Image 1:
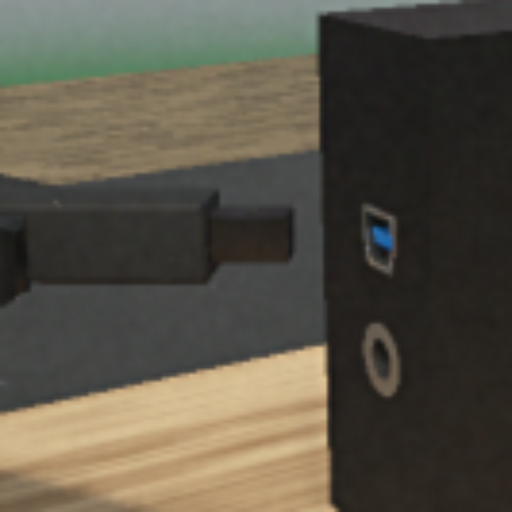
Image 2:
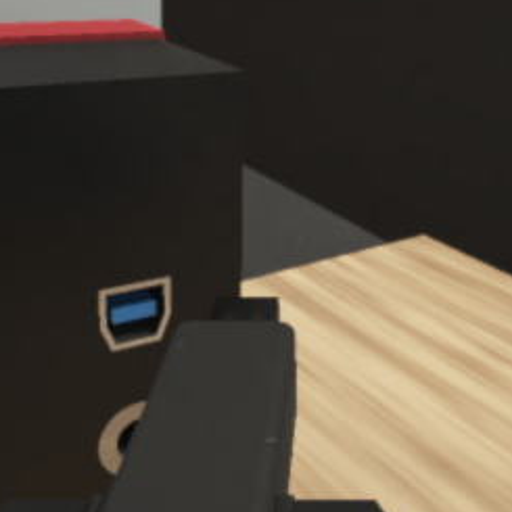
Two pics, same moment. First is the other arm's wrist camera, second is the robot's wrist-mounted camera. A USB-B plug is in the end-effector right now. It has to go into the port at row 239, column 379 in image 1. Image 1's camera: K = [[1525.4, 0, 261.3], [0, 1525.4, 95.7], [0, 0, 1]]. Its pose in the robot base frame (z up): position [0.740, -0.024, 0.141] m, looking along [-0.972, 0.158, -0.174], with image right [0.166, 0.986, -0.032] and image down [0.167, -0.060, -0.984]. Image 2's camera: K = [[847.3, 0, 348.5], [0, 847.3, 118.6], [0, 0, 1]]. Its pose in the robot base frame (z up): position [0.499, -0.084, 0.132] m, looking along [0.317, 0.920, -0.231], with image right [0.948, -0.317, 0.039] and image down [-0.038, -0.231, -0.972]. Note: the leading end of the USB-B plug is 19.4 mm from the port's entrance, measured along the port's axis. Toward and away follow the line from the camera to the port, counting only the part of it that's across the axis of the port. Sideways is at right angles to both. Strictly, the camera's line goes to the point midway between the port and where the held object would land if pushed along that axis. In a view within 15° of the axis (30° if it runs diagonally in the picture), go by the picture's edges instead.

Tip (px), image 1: (291, 235)
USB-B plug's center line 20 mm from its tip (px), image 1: (161, 234)
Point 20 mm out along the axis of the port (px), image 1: (265, 257)
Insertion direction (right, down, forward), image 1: [0.92, -0.10, 0.39]
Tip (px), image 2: (249, 321)
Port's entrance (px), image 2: (135, 314)
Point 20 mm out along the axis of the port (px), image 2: (189, 379)
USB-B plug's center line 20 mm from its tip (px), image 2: (227, 409)
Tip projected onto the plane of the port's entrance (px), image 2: (191, 268)
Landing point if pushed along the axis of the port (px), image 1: (404, 218)

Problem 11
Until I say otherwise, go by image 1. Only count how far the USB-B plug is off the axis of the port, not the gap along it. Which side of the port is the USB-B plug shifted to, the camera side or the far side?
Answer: The camera side, 9.8 mm.

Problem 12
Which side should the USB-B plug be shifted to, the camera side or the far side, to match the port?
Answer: The far side, 9.8 mm.

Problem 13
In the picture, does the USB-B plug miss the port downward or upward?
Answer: It misses upward in the picture.

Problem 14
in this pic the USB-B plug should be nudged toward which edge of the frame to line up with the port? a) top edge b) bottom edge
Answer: b

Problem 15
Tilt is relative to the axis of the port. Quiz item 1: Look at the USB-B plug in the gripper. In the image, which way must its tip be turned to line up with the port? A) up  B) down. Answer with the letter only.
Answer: A

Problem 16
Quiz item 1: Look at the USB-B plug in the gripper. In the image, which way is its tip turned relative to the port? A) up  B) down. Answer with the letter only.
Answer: B

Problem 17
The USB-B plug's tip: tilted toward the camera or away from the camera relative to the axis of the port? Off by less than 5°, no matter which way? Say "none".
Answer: Toward

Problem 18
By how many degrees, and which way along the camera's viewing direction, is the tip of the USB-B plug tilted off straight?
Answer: 32° toward the camera
